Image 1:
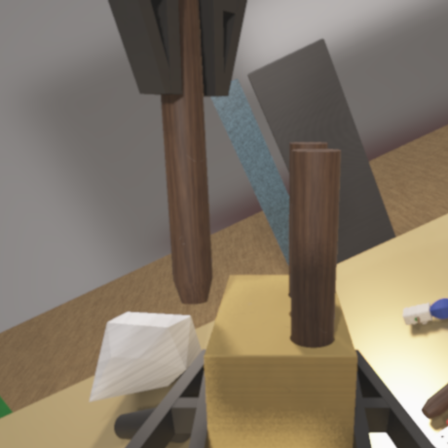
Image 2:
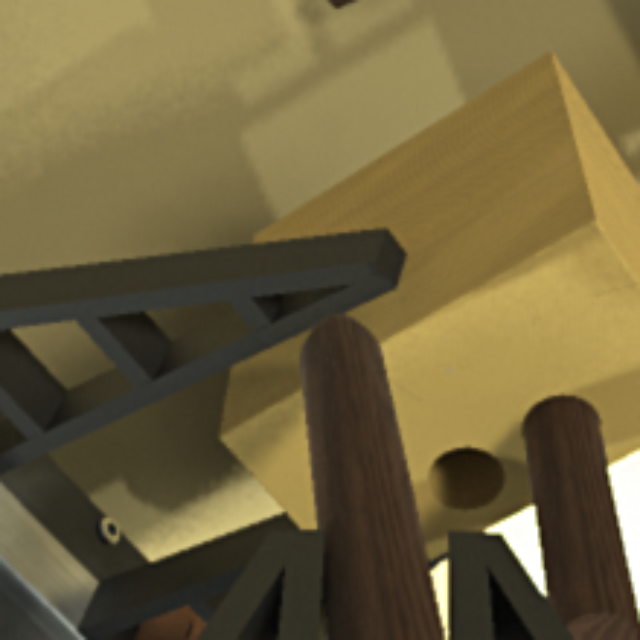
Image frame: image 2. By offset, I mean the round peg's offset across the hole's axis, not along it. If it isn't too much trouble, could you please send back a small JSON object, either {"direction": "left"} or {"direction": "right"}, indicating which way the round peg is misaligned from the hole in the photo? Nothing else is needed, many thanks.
{"direction": "left"}
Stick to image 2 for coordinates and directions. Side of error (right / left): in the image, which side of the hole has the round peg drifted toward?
Left
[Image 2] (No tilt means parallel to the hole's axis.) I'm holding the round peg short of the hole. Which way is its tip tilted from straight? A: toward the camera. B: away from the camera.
B
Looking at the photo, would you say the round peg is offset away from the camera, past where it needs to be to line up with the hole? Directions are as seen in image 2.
No
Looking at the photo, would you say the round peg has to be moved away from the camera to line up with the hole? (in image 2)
Yes
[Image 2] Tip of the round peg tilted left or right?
Left
